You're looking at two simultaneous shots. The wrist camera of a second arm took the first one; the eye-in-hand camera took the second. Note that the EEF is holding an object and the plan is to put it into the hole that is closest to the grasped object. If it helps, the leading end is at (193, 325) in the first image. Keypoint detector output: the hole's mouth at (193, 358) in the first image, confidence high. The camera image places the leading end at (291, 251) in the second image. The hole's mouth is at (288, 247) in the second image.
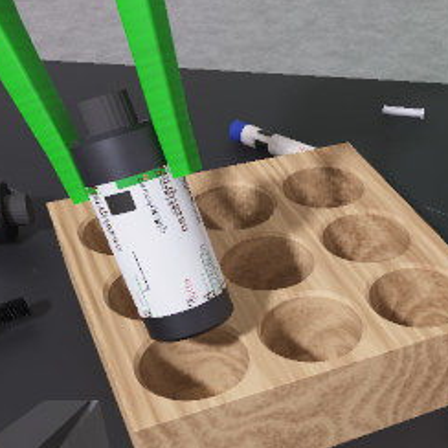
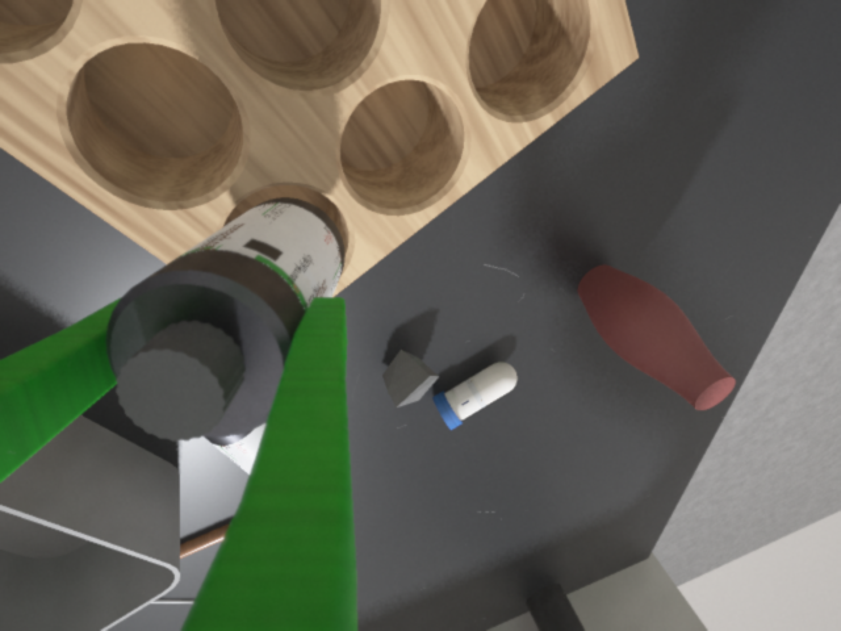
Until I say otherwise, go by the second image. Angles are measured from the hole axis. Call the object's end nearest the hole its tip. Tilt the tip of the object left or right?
Left
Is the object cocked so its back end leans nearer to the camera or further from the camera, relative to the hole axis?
Nearer
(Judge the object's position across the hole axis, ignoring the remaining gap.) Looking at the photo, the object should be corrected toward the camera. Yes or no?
No
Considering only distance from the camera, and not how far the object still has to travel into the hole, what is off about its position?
It is too close to the camera
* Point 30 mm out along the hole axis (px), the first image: (183, 304)
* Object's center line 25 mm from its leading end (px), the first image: (171, 270)
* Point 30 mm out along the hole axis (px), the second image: (302, 293)
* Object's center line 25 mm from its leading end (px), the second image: (272, 273)
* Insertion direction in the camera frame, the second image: [-0.34, -0.60, 0.73]
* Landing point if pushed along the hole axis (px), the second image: (285, 232)
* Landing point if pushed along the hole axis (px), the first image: (198, 348)
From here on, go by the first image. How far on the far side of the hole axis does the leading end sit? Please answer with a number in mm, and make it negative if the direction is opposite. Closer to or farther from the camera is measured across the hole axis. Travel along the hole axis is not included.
5.9
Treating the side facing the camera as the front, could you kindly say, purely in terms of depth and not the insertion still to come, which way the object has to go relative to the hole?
Toward the front
